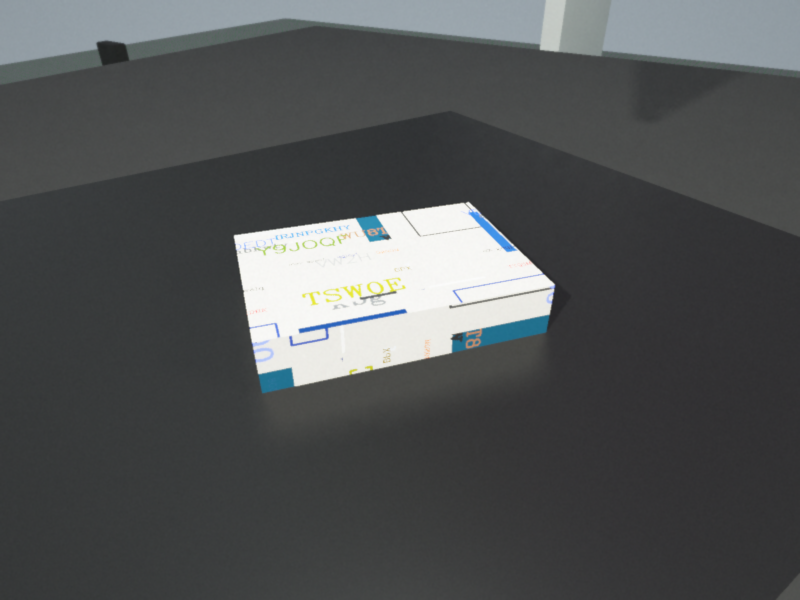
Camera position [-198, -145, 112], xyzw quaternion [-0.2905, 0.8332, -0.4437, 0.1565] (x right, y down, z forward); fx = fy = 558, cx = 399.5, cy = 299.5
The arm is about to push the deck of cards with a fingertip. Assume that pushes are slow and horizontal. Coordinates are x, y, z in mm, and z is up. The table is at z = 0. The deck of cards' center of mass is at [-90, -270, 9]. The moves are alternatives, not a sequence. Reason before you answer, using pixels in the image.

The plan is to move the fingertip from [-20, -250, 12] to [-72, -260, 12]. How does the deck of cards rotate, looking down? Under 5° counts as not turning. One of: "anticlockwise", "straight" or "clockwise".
Center of mass: [382, 281]
Path: [208, 238] to [325, 270]
Looking along the push, its line passes 6 mm right of the center of mass.
Pushing on the right turns it counterclockwise.
Answer: anticlockwise

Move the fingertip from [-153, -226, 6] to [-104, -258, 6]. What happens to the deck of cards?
Center of mass: [382, 281]
Path: [464, 455] to [391, 318]
Looking along the push, its line passes 2 mm left of the center of mass.
That leaves almost no lever to turn it.
Answer: It slides along with almost no turn.

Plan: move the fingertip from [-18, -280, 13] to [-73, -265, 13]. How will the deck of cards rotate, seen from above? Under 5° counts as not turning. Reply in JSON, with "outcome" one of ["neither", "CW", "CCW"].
Center of mass: [382, 281]
Path: [266, 209] to [335, 262]
Looking along the push, its line passes 9 mm right of the center of mass.
Pushing on the right turns it counterclockwise.
Answer: {"outcome": "CCW"}

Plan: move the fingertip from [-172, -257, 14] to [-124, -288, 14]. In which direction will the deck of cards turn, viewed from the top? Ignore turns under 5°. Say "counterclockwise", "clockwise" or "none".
Center of mass: [382, 281]
Path: [596, 394] to [496, 281]
Looking along the push, its line passes 34 mm right of the center of mass.
Pushing on the right turns it counterclockwise.
Answer: counterclockwise

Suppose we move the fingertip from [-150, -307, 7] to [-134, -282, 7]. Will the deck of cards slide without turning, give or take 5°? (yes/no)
Center of mass: [382, 281]
Path: [588, 299] to [509, 314]
Looking along the push, its line passes 29 mm left of the center of mass.
Pushing on the left turns it clockwise.
Answer: no

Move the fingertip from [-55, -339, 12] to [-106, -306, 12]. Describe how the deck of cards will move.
Center of mass: [382, 281]
Path: [420, 187] to [475, 247]
Looking along the push, its line passes 38 mm left of the center of mass.
Pushing on the left turns it clockwise.
Answer: It slides, and turns clockwise by about 25° (seen from above).

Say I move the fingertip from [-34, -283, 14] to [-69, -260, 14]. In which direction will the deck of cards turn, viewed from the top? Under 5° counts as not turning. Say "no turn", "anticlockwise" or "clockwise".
Center of mass: [382, 281]
Path: [299, 213] to [317, 262]
Looking along the push, its line passes 21 mm right of the center of mass.
Pushing on the right turns it counterclockwise.
Answer: anticlockwise
